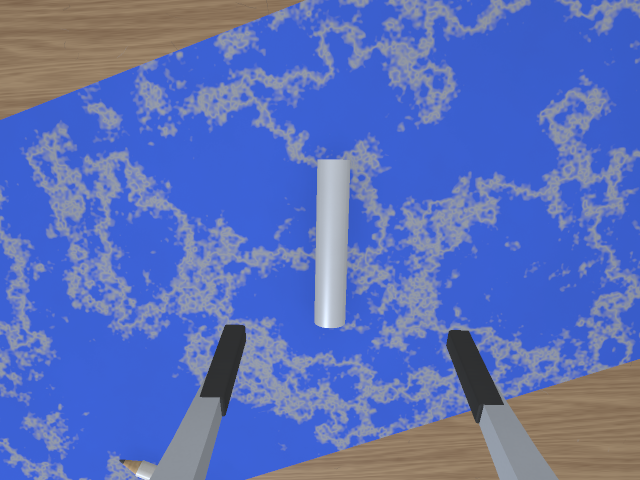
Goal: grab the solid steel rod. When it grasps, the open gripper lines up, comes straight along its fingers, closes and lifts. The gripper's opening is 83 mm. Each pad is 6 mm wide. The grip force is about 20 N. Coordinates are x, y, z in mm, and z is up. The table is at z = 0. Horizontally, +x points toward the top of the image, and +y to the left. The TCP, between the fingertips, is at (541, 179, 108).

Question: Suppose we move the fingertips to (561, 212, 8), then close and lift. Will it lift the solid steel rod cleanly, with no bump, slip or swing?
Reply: Yes

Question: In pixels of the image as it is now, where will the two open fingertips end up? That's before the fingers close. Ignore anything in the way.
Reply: (223, 241) and (353, 244)

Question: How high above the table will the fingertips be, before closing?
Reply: 8 mm

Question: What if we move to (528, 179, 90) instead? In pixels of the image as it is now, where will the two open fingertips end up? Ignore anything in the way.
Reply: (255, 344) and (435, 349)

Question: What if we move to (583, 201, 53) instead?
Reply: (221, 216) and (379, 219)

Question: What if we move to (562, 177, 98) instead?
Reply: (254, 277) and (449, 282)

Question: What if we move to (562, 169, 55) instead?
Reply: (283, 255) and (440, 259)

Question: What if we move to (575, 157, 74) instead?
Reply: (303, 238) and (477, 242)

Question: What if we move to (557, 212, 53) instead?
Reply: (202, 264) and (357, 268)

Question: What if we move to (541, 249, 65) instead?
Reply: (126, 299) and (287, 303)

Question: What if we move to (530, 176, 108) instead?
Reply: (254, 357) and (453, 362)
